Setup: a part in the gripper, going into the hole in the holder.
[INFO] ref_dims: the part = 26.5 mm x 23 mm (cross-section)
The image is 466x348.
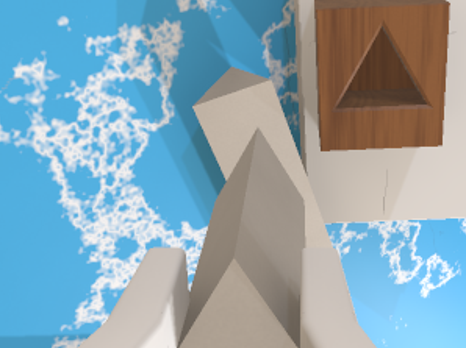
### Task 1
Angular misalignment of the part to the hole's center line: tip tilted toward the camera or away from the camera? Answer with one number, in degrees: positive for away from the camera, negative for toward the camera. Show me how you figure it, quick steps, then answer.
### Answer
If it were straight, the part would be seen about 22° from end-on
It's seen about 22° from end-on
Its tail end leans 22 - 22 = 0°
Answer: 0
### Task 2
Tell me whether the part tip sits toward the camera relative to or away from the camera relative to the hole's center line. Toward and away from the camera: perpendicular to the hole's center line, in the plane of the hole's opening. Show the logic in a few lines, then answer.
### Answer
Tip at x=259, y=176, hole at x=382, y=81
Gap along the axis ≈ 22.7 mm
Pushed straight in, it lands at x=263, y=150
Its miss has a component of 54.2 px away from the camera
Scale that way ≈ 3.05 px/mm
Offset = 54.2 / 3.05 = 17.8 mm
Answer: away
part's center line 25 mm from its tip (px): x=254, y=212
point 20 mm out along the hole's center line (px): x=390, y=97
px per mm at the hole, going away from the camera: 3.2
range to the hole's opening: 20.5 cm
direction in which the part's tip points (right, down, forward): [0.00, -0.43, 0.90]
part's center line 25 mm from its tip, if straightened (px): x=254, y=212
